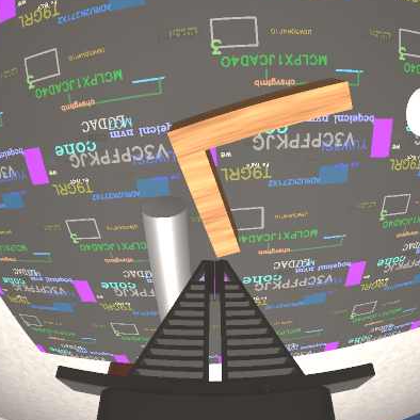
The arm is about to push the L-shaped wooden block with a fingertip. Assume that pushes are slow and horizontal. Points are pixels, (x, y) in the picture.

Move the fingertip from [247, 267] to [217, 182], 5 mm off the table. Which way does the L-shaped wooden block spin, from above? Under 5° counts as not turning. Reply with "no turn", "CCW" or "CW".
CW
